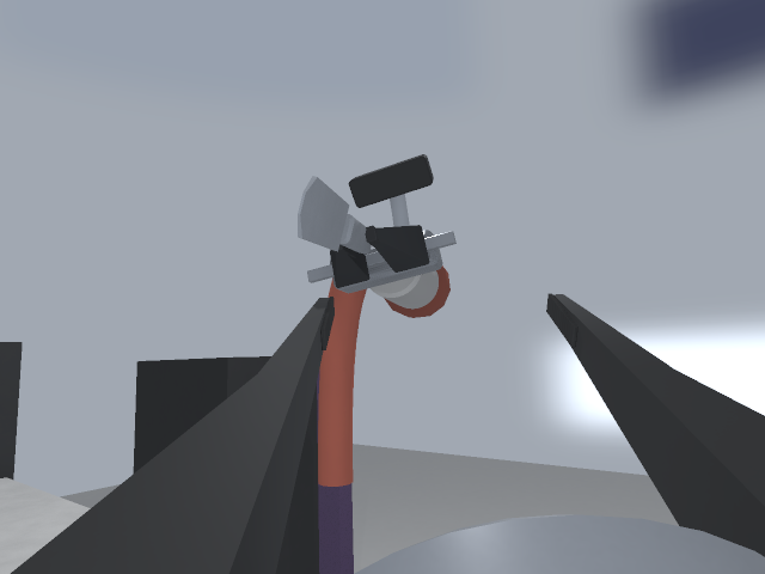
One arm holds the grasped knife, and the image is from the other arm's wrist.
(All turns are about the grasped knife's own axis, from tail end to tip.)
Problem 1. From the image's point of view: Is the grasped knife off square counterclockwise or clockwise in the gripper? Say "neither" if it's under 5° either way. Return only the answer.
clockwise
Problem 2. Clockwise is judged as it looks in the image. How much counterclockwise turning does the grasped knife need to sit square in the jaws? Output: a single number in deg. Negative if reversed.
28.4
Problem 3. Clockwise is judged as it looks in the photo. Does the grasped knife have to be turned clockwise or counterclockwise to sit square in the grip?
counterclockwise
